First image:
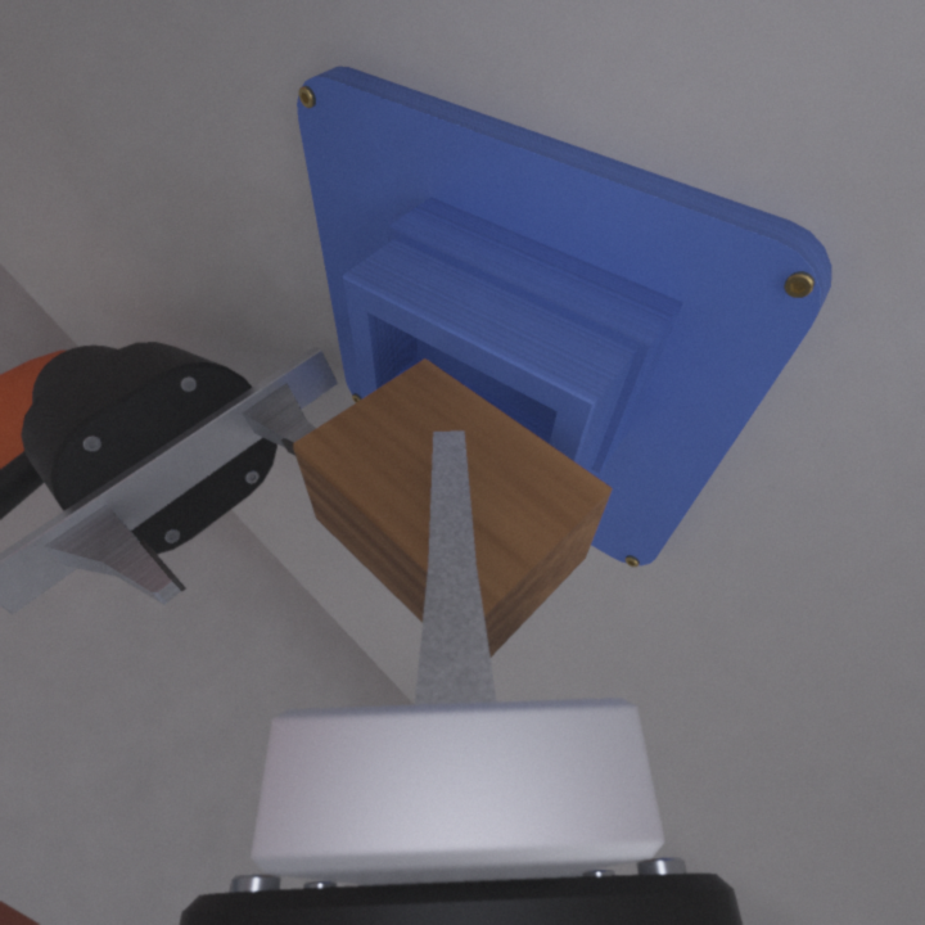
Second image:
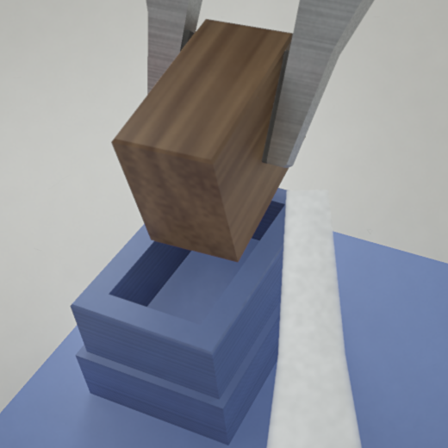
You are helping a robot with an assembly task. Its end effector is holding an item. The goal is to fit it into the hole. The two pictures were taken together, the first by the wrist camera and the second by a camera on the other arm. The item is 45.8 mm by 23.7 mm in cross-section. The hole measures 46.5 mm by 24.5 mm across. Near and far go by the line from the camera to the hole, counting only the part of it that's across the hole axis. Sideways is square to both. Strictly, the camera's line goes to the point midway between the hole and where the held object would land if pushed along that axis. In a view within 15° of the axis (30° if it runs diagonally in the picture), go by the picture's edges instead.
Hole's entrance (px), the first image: (454, 400)
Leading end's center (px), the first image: (507, 456)
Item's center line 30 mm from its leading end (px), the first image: (395, 548)
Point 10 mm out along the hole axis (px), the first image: (426, 428)
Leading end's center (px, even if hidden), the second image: (232, 187)
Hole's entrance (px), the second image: (203, 246)
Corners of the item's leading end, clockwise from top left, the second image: (228, 124), (302, 139), (237, 261), (154, 240)
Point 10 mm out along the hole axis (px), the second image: (198, 215)
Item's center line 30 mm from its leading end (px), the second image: (210, 93)
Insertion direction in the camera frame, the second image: [-0.02, 0.69, 0.72]
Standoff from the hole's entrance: 6 mm
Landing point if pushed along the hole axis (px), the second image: (234, 205)
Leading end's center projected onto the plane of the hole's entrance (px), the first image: (522, 437)

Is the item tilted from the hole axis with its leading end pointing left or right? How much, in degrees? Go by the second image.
Right, 5.7°

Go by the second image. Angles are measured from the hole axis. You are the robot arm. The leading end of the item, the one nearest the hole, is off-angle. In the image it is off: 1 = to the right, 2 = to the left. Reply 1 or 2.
1

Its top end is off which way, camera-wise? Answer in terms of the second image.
Toward the camera.

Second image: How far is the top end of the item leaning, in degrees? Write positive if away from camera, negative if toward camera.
-7.0°

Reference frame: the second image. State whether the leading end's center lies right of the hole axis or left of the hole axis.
Right

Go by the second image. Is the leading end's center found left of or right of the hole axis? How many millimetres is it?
Right, 9 mm

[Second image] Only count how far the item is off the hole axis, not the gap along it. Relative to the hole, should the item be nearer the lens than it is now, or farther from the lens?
Nearer

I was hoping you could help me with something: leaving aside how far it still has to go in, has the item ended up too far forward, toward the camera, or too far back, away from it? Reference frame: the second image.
back

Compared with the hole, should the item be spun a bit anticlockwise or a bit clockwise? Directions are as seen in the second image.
clockwise

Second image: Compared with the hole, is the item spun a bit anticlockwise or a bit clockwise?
anticlockwise

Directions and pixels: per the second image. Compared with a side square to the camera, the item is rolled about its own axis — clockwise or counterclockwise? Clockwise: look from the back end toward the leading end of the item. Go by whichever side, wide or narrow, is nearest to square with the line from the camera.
Clockwise

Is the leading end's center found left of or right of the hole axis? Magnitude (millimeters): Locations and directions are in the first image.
Right, 16 mm

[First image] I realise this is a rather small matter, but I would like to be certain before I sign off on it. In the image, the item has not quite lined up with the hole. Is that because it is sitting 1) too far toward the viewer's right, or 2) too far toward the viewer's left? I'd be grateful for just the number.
1
